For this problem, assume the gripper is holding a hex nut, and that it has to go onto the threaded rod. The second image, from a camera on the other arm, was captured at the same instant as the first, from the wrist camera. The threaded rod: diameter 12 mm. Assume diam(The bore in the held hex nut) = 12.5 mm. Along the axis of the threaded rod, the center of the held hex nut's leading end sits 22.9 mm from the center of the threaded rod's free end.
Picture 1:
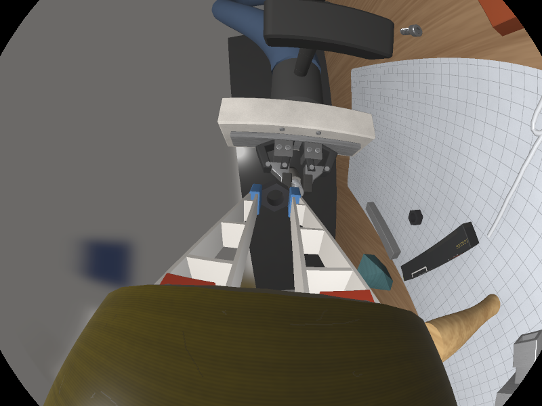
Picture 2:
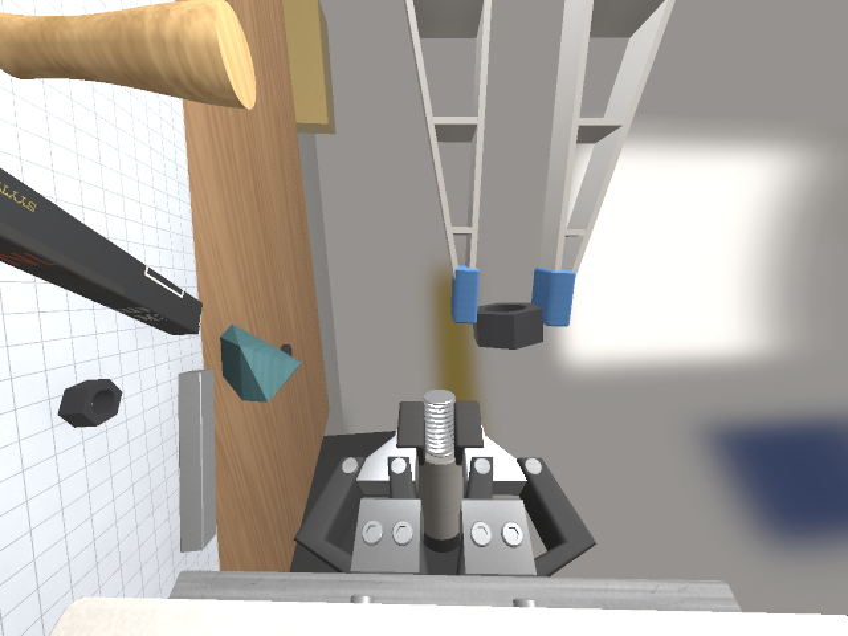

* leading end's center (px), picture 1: [274, 192]
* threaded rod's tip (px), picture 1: [297, 192]
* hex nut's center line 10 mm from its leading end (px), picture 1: [275, 197]
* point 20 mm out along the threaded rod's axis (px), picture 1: [300, 202]
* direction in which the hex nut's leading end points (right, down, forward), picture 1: [-0.06, -0.44, 0.89]
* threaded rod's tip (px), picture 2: [439, 395]
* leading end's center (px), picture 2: [506, 339]
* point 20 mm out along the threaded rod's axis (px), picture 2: [438, 342]
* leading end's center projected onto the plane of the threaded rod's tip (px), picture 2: [504, 406]
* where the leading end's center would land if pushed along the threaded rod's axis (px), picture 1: [273, 182]

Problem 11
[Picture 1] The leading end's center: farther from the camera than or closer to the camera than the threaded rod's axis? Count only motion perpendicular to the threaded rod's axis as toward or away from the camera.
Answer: closer

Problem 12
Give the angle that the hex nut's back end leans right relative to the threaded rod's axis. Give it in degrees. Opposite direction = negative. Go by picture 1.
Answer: 3

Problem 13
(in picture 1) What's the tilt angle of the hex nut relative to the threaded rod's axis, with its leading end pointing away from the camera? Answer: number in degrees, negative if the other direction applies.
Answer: -2

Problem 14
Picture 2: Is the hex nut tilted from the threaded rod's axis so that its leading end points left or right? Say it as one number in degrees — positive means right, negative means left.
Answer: 4

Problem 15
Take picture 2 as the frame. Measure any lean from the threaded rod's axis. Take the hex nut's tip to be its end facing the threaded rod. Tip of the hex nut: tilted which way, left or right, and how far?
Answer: 4° to the right
